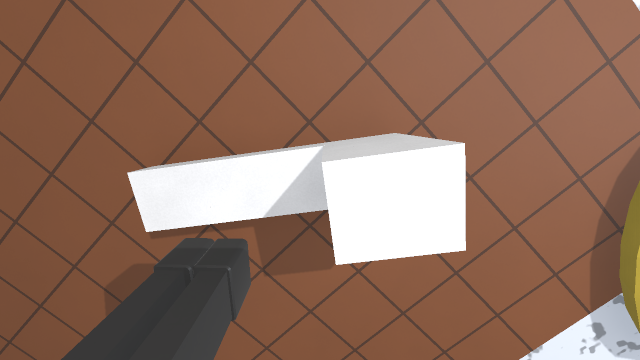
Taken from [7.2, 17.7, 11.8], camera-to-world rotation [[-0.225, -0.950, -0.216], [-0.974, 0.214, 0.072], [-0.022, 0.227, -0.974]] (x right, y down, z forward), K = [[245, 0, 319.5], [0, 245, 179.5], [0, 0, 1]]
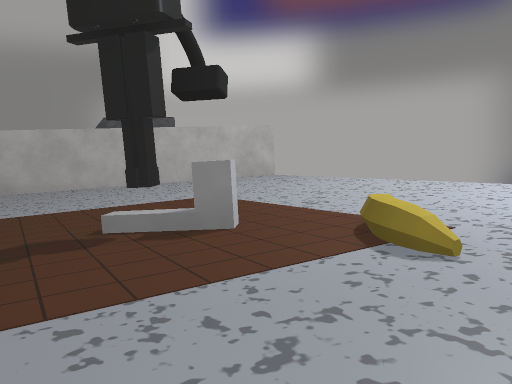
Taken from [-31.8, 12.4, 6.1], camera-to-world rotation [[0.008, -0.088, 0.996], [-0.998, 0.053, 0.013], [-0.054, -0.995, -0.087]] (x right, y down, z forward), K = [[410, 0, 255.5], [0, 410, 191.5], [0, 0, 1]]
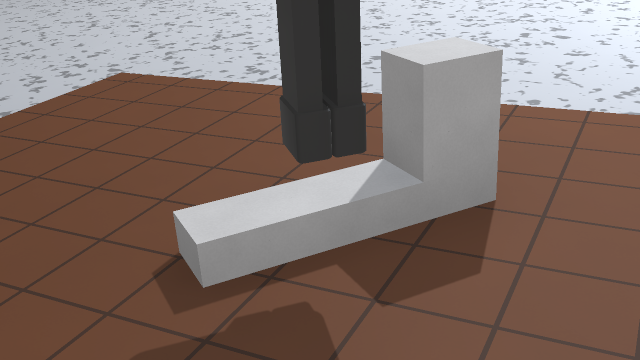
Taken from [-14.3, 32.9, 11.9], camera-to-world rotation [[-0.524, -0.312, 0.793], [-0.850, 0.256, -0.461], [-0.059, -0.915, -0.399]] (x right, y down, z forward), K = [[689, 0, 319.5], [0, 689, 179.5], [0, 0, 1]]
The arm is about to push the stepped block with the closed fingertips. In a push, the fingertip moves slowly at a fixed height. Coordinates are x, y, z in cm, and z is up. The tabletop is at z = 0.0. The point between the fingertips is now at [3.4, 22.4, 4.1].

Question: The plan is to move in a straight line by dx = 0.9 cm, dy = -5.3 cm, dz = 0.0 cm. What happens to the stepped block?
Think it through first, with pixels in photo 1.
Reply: The push goes from [218, 262] to [360, 207].
In photo 1, it goes mostly right.
The center of mass is at [310, 183]. Projected to the push's height, it's at [306, 197].
The push's line passes below the center of mass.
Pushing right, below the center of mass, turns it counterclockwise.
Answer: It slides, and turns counterclockwise by about 5° (seen from above).

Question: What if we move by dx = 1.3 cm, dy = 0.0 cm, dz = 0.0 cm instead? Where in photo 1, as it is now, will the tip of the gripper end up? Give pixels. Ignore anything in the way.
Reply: [206, 228]

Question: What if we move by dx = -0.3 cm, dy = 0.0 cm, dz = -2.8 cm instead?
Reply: [245, 234]
